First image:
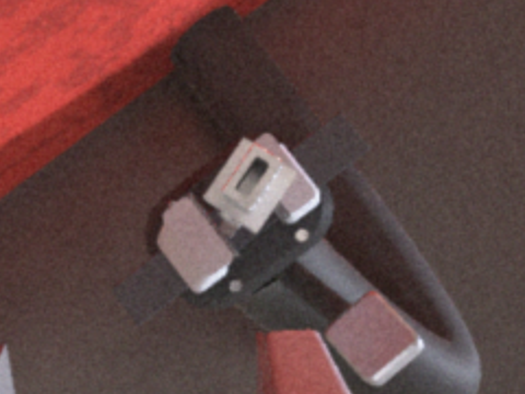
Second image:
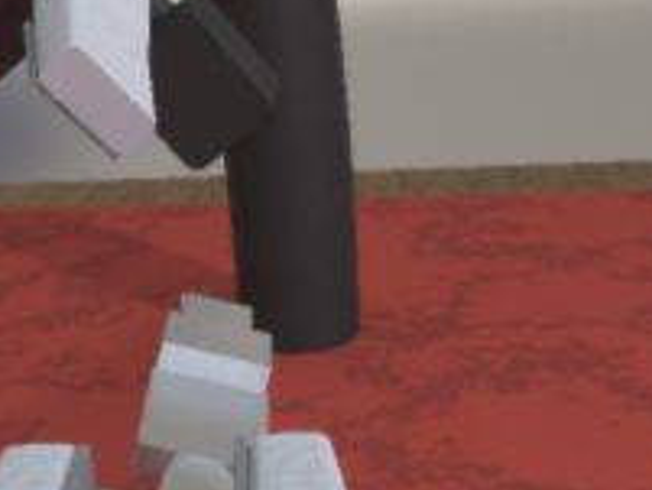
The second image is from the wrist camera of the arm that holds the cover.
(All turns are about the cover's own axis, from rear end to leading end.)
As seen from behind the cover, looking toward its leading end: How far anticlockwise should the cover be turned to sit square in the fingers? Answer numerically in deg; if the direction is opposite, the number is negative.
+18

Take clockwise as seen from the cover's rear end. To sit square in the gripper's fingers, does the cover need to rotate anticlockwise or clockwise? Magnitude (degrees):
anticlockwise, 18 degrees

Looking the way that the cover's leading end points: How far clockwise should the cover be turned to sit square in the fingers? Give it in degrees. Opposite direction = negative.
-18

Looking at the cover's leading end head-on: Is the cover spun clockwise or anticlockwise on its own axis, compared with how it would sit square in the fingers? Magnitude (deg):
anticlockwise, 18 degrees
